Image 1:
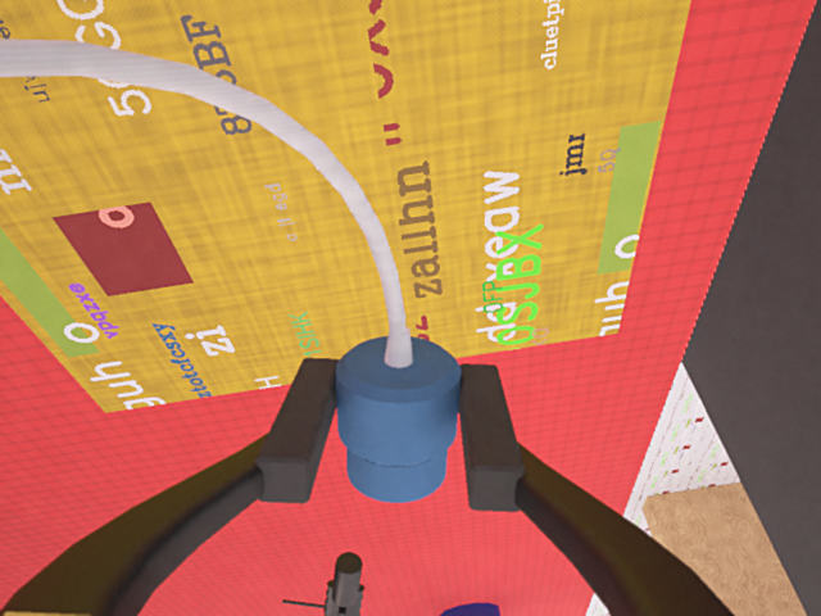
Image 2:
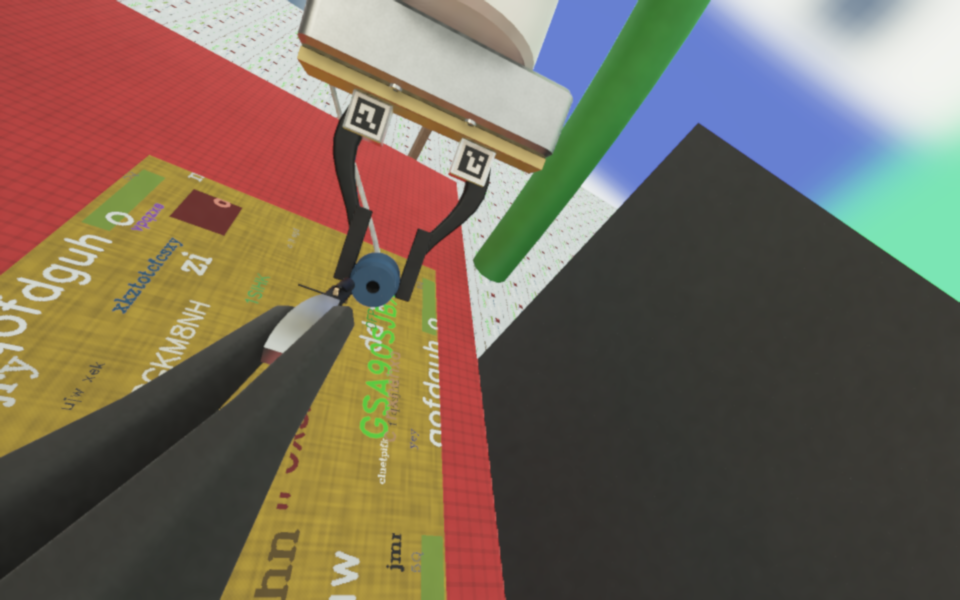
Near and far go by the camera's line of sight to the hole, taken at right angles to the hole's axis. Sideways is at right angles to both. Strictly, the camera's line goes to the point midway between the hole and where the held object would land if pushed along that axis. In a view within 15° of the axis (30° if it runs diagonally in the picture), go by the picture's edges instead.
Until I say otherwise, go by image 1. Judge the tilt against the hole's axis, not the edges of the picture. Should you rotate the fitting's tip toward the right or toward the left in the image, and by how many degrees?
Toward the left, 7°
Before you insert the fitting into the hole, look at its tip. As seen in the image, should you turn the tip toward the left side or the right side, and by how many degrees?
The left side, 7 degrees
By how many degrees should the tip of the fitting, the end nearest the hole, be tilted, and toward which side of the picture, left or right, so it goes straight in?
7° to the left
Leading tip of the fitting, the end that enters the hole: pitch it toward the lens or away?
Away
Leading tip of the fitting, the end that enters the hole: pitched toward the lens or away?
Toward the lens
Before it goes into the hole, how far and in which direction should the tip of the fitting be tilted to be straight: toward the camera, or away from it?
5° away from the camera
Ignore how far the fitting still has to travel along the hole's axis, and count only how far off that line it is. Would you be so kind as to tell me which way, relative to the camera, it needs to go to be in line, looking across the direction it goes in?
Away from the camera
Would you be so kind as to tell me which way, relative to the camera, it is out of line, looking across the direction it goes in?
Toward the camera
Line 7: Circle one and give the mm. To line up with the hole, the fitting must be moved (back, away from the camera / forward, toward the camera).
Back, away from the camera, 3.8 mm
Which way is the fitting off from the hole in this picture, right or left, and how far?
Left, 9.4 mm
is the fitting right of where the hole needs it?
no
